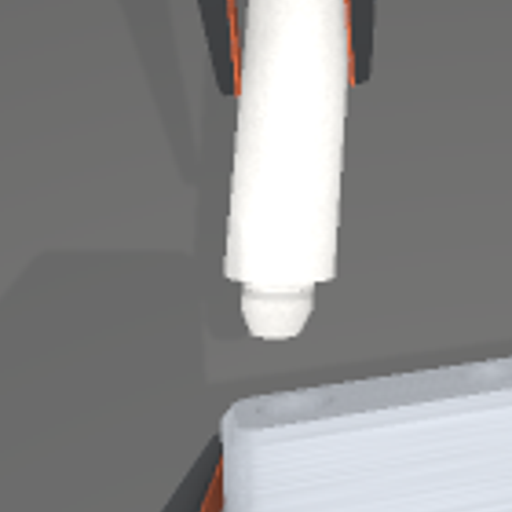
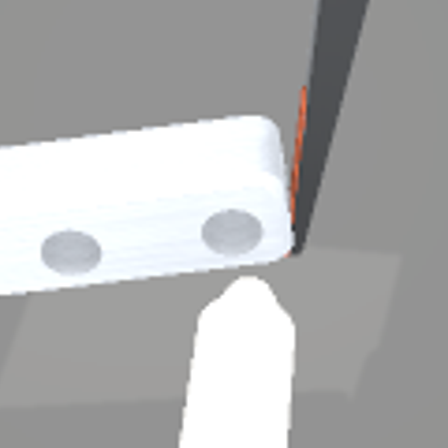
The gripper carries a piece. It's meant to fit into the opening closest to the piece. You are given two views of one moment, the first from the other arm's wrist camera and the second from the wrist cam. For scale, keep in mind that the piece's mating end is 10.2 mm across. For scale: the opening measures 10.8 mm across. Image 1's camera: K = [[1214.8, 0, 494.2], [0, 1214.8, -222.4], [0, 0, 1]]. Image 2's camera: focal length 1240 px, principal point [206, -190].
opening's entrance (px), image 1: [296, 404]
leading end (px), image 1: [275, 333]
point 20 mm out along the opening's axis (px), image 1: [288, 252]
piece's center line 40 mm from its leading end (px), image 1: [296, 50]
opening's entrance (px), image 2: [232, 232]
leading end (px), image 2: [250, 291]
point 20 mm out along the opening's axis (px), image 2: [235, 327]
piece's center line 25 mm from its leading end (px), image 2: [236, 422]
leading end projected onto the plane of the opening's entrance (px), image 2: [248, 252]
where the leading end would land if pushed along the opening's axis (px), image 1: [277, 398]
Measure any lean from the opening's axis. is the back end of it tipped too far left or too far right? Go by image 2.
left
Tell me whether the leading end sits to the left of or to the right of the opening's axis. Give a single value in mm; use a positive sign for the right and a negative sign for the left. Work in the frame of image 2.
+2.8
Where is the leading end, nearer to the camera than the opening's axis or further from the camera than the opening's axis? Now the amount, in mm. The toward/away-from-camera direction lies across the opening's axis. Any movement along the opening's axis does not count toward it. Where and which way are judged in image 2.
further, 4.9 mm
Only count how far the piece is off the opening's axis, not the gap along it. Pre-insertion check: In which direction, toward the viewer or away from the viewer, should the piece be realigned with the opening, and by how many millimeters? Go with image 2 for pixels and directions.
Toward the viewer, 4.9 mm
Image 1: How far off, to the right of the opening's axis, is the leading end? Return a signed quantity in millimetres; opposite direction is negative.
-2.5
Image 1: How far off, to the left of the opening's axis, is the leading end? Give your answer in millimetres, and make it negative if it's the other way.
+2.5
